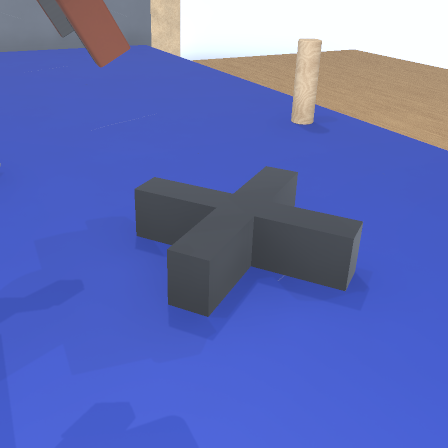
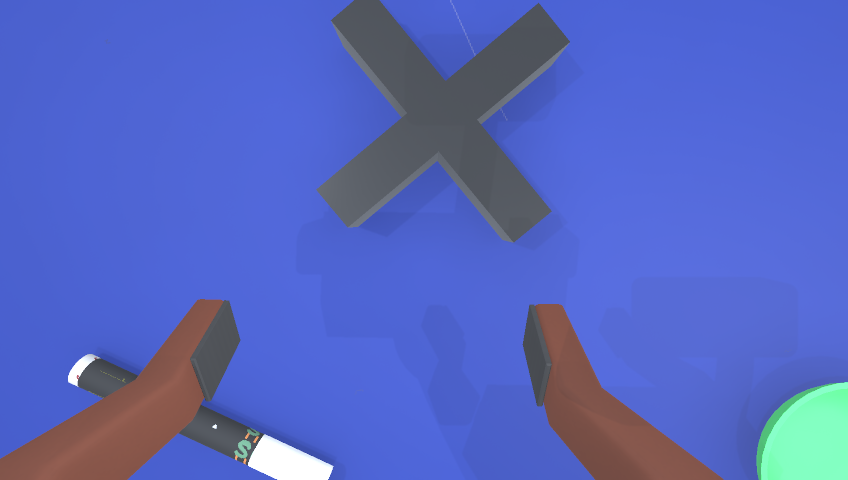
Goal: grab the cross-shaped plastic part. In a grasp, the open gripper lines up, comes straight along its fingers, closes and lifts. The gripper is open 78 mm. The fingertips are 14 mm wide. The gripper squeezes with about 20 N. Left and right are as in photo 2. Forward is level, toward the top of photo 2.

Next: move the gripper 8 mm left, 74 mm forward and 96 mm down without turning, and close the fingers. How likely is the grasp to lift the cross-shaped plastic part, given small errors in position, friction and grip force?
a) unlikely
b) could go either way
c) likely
a

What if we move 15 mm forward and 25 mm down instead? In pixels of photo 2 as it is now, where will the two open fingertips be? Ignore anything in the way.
[267, 258] and [509, 261]

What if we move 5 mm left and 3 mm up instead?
[210, 322] and [507, 327]
